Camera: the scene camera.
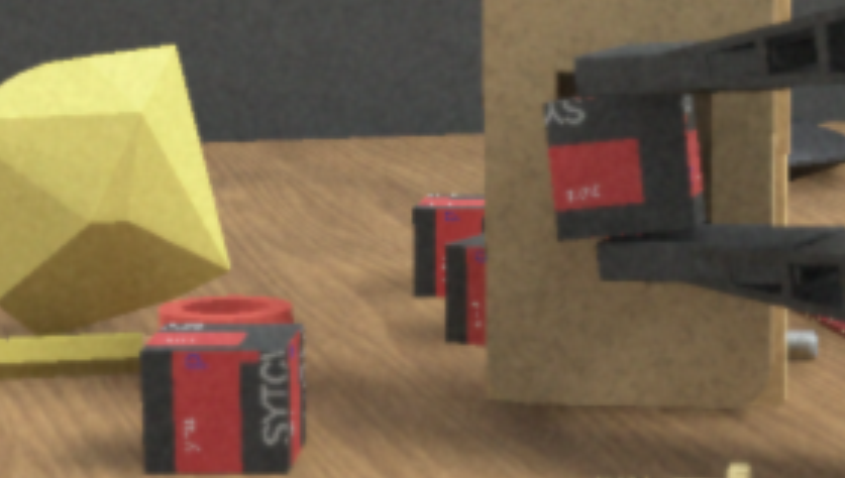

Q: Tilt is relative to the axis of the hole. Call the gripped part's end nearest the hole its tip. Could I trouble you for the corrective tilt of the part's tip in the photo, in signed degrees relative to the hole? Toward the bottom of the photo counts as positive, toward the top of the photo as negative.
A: -4°
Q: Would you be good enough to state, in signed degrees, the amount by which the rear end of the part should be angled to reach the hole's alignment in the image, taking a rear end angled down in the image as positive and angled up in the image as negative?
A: +4°
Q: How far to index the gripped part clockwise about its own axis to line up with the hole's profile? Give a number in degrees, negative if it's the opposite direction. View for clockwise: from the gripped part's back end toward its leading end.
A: +7
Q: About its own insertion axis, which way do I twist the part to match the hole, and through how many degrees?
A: Clockwise, through 7 degrees.
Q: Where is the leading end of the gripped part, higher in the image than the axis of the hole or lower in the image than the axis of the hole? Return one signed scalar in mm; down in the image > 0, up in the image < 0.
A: +1.3
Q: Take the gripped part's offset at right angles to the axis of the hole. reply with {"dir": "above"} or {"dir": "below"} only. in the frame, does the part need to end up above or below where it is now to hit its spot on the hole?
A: {"dir": "above"}
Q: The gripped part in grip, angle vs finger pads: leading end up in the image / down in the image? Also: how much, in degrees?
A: down, 6°
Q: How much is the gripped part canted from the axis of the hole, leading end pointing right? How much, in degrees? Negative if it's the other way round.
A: 0
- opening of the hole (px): (633,150)
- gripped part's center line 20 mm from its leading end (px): (620,165)
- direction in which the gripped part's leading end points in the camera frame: [0.09, -0.11, 0.99]
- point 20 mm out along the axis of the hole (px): (622,163)
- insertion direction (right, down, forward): [0.09, -0.18, 0.98]
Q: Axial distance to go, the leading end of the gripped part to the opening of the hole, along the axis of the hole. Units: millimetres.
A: Unclear from nearly end-on: about 0 to 17 mm. A side view would settle it.
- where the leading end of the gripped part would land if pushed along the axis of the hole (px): (634,157)
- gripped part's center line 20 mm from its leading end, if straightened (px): (620,173)
